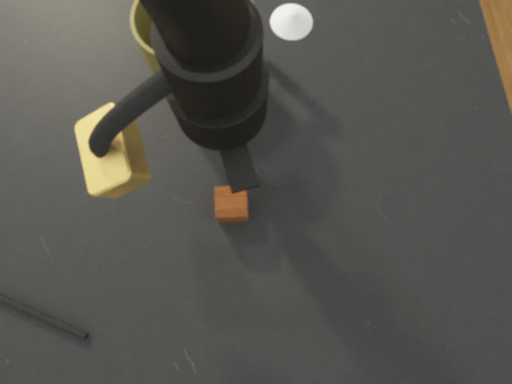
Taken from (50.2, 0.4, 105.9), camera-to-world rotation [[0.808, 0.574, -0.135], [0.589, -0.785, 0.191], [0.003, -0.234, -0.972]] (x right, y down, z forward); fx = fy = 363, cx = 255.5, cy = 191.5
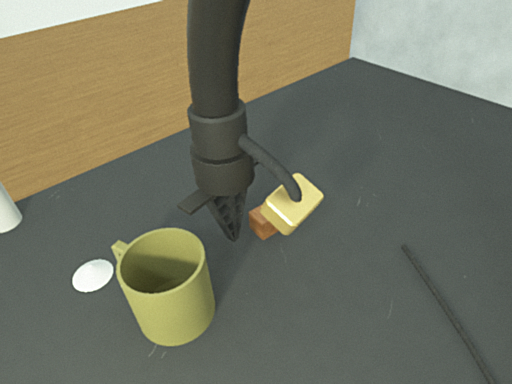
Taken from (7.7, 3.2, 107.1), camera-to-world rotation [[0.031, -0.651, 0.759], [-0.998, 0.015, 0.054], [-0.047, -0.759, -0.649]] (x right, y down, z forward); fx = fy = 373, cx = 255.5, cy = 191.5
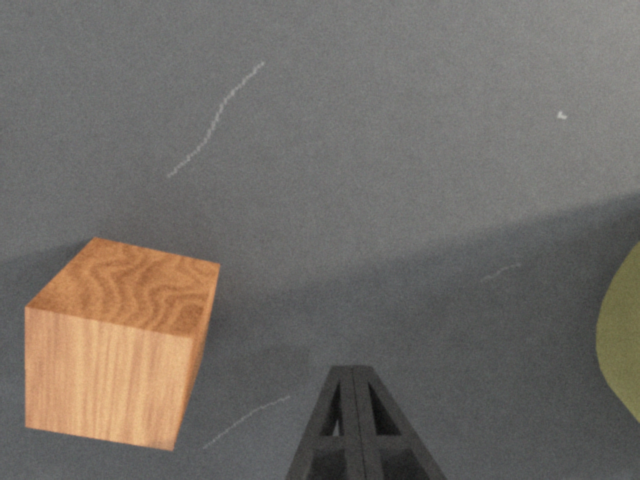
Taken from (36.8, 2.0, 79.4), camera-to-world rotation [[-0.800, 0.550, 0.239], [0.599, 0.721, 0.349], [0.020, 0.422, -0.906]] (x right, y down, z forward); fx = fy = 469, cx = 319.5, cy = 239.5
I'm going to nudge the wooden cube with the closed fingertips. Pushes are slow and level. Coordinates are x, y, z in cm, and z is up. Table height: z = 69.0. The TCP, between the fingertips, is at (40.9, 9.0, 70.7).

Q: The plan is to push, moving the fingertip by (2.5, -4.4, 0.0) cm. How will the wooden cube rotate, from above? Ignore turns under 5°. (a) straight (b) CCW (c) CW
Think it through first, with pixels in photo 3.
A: The push goes from (350, 385) to (143, 316).
In photo 3, it goes mostly left.
The center of mass is at (131, 338). Projected to the push's height, it's at (129, 342).
The push's line passes above the center of mass.
Pushing left, above the center of mass, turns it counterclockwise.
Answer: b
